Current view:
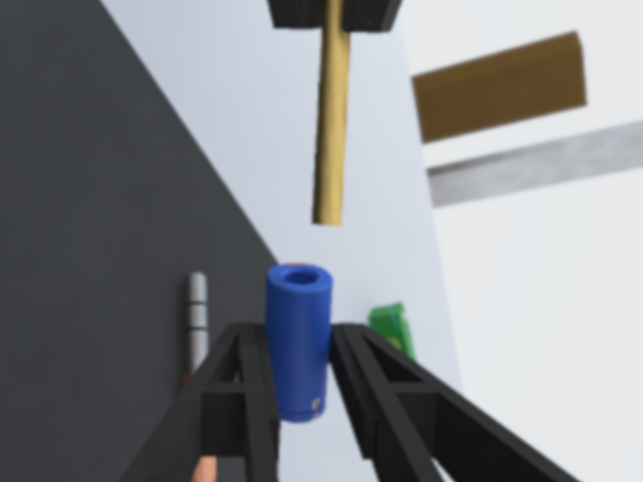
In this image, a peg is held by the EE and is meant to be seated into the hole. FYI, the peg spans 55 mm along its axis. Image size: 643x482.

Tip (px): (326, 224)
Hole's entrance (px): (299, 275)
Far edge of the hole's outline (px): (300, 268)
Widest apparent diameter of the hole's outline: 33 px
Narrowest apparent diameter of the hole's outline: 14 px
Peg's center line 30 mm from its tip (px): (334, 61)
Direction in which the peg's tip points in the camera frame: [-0.05, 1.00, -0.02]
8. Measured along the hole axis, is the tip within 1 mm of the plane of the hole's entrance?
No
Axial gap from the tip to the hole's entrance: 9.7 mm
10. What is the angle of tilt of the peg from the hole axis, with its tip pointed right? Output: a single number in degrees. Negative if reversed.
0
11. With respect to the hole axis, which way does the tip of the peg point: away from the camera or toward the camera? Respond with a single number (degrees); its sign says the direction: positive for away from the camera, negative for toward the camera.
-18
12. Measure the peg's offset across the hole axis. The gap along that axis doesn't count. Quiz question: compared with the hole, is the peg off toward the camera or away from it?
Away from it
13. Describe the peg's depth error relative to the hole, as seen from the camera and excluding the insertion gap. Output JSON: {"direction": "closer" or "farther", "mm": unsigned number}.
{"direction": "farther", "mm": 1.7}
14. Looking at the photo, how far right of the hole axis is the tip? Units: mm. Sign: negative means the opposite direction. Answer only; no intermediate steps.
4.4
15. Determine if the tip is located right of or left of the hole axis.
Right
